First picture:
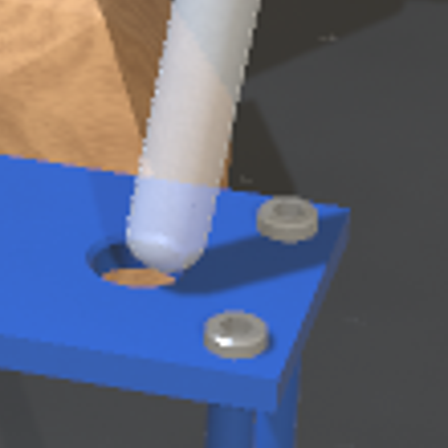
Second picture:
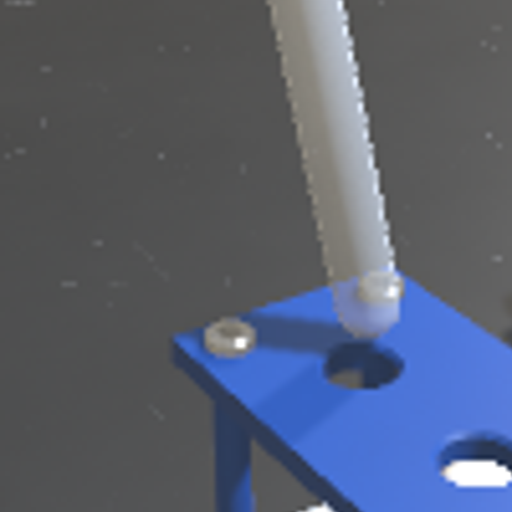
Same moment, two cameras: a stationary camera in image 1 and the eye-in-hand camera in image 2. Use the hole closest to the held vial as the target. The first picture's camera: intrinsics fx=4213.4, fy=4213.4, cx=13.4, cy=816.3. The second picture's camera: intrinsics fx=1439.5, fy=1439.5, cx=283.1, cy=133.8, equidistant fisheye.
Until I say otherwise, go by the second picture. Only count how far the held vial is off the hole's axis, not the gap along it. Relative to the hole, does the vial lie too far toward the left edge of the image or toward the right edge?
It lies too far toward the right edge.

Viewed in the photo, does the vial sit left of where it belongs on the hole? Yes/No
No

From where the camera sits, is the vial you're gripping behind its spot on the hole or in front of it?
Behind

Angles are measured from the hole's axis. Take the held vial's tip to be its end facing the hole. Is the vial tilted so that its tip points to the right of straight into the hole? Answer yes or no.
yes
